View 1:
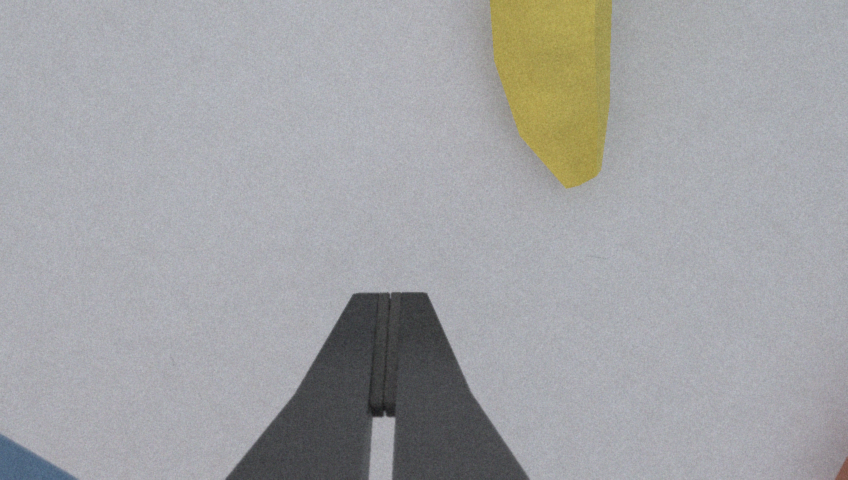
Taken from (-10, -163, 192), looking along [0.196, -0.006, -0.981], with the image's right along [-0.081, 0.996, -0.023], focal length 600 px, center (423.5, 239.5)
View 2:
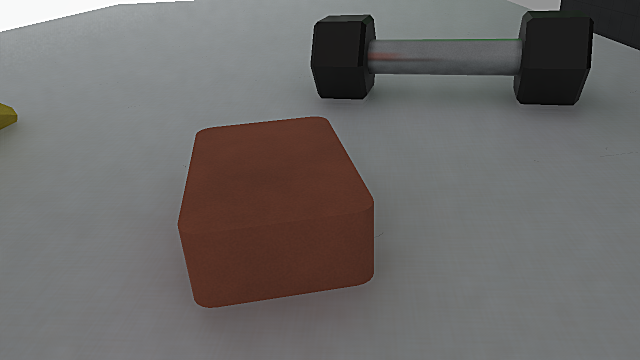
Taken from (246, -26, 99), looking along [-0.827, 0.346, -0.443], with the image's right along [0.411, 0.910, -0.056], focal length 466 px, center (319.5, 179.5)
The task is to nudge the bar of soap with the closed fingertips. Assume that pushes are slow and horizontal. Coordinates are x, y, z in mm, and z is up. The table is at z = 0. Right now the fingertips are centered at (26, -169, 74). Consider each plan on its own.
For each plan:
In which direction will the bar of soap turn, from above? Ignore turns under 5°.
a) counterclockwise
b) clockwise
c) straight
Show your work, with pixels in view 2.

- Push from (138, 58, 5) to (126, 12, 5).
Center of mass: (272, 192)
Path: (427, 247) to (290, 268)
Looking along the push, its line passes 39 mm left of the center of mass.
Pushing on the left turns it clockwise.
Answer: b

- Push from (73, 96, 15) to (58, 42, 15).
Center of mass: (272, 192)
Path: (413, 138) to (297, 152)
Looking along the push, its line passes 34 mm right of the center of mass.
Pushing on the right turns it counterclockwise.
Answer: a

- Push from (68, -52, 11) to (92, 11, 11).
Center of mass: (272, 192)
Path: (75, 222) to (254, 209)
Looking along the push, its line passes 8 mm right of the center of mass.
Pushing on the right turns it counterclockwise.
Answer: a

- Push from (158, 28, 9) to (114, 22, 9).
Center of mass: (272, 192)
Path: (383, 300) to (304, 231)
Looking along the push, its line passes 1 mm left of the center of mass.
That leaves almost no lever to turn it.
Answer: c
